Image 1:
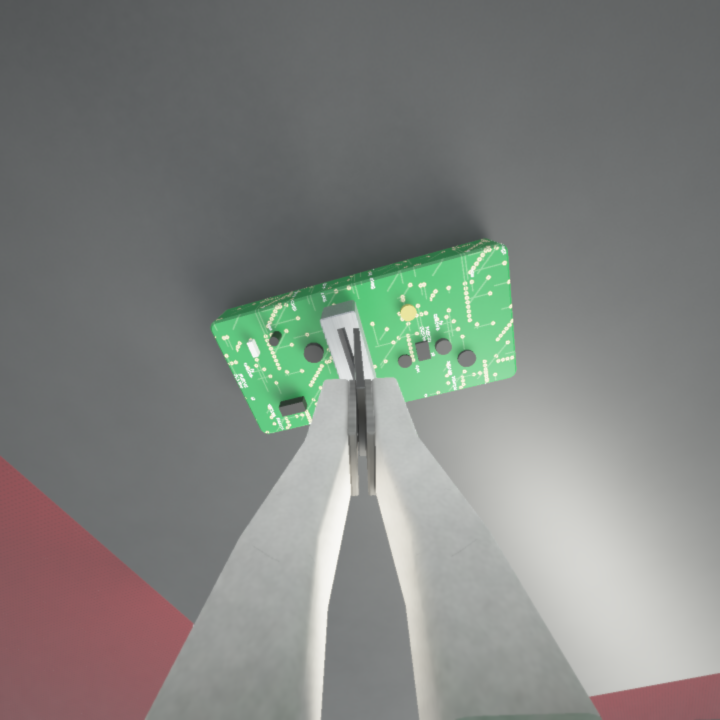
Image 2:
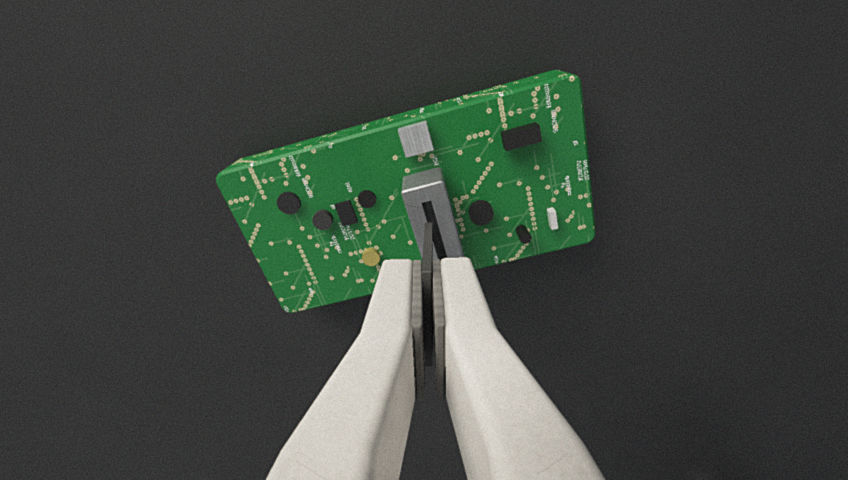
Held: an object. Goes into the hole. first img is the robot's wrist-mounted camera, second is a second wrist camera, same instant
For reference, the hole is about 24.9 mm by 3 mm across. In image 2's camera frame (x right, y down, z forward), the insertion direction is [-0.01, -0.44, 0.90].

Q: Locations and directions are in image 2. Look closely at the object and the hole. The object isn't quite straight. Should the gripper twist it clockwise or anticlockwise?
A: anticlockwise
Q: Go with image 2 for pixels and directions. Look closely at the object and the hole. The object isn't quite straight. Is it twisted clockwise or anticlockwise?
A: clockwise
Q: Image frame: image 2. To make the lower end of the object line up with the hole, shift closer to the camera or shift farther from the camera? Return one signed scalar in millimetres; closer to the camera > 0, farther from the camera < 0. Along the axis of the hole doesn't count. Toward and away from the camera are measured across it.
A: 3.5
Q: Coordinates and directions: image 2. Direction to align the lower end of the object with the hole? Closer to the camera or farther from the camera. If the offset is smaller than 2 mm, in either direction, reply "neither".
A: closer
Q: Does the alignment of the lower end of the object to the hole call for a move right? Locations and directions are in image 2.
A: yes
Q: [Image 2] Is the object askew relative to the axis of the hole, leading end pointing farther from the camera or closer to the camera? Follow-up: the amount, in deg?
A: farther, 6.0°
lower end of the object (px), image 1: (357, 359)
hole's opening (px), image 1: (350, 358)
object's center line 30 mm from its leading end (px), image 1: (361, 419)
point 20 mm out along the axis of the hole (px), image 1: (349, 387)
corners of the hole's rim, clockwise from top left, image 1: (336, 329), (344, 327), (363, 386), (355, 387)
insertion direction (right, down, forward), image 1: [-0.01, -0.44, 0.90]
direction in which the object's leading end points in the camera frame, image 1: [-0.05, -0.53, 0.84]
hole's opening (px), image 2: (437, 238)
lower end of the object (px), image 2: (429, 261)
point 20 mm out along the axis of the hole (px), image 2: (439, 273)
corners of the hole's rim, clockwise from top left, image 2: (421, 202), (431, 200), (451, 271), (442, 273)
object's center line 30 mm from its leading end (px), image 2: (427, 316)
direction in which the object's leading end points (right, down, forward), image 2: [0.02, -0.35, 0.94]
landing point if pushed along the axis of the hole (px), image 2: (428, 249)
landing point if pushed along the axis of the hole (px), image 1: (357, 349)
